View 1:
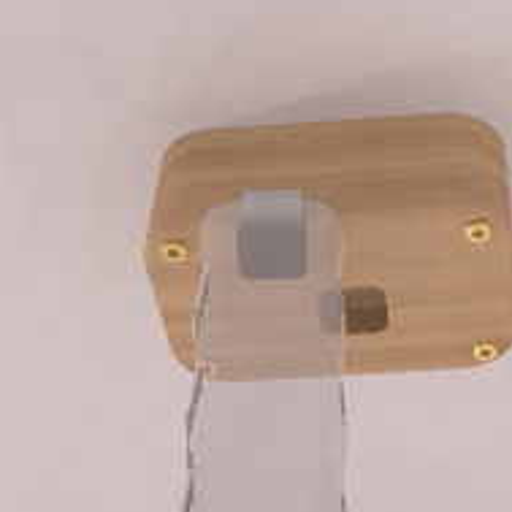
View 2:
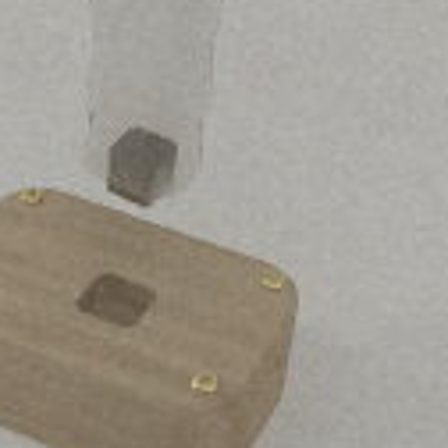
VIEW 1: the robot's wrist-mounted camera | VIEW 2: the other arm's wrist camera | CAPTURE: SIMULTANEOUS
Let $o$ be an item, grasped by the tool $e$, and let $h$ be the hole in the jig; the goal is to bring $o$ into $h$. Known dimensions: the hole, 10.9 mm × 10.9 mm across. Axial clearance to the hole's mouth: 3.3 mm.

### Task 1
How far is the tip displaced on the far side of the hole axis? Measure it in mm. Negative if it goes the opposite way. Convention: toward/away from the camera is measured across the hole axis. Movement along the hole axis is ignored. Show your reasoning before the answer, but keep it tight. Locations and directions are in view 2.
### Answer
View 2: tip at (140, 186), hole at (116, 299)
View 1: tip at (273, 212), hole at (353, 311)
Let g be the gap along the axis, d the offset away from view 2's camera, and s the offset to the right in view 2
s ≈ 2.7 mm
In view 2 it looks 20.2 mm out along the axis: 0.75 g + 0.66 d - 0.01 s = 20.2
In view 1 it looks -14.0 mm out along the axis: 0.74 g - 0.57 d - 0.35 s = -14.0
Solving: g = 3.2 mm, d = 27.0 mm
=> 27.0
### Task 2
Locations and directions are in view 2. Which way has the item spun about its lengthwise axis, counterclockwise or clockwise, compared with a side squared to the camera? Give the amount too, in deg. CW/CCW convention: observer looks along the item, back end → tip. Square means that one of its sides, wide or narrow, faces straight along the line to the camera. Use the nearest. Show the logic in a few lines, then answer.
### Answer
Across its tip, its midline runs from (118, 176) to (162, 196)
Square to the camera, that would run from (114, 184) to (165, 188)
So it's rolled about 29° clockwise
=> 29° clockwise
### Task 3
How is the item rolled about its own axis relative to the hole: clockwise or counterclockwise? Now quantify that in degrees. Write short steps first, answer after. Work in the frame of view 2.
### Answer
Across its tip, its midline runs from (118, 176) to (162, 196)
Matched to the hole, that would run from (117, 178) to (163, 195)
So it's rolled about 5° clockwise
=> 5° clockwise
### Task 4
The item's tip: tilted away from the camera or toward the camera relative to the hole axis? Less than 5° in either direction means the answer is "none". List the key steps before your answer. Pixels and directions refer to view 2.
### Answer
Tip at (140, 186)
30 mm back along its center line: (152, 44)
If it were straight, that would be at (150, 37)
The difference has a component of 5.7 px toward the camera
At about 3.09 px/mm, that's 5.7 / 3.09 = 1.8 mm
Its back end leans asin(1.8 / 30) = 3° that way, so its tip points away from the camera
=> none
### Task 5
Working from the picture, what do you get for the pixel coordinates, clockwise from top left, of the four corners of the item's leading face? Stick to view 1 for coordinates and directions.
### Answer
(240, 191), (303, 189), (306, 232), (244, 234)
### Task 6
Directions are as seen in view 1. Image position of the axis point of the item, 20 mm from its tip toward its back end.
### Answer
(270, 320)
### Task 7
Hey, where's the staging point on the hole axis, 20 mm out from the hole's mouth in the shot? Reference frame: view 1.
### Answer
(350, 412)
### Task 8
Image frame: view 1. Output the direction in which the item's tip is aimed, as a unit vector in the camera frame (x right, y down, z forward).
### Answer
[-0.04, -0.69, 0.72]
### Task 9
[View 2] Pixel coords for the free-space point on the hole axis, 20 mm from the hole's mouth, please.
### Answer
(122, 201)
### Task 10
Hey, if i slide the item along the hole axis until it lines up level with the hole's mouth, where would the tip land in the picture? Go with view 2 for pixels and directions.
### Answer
(139, 201)
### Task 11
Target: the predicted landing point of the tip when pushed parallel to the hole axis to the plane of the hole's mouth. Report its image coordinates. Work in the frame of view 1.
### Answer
(275, 196)
